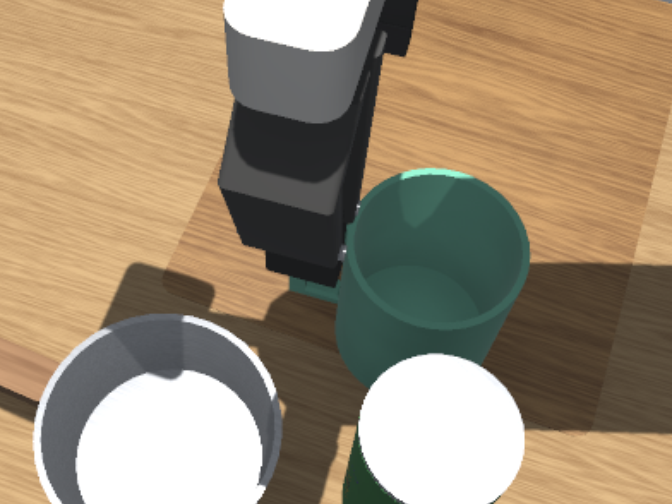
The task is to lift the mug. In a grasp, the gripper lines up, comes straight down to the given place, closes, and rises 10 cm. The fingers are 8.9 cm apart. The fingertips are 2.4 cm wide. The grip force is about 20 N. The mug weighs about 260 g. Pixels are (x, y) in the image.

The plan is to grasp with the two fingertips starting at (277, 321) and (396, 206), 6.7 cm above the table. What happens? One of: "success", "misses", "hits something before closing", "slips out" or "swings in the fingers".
hits something before closing
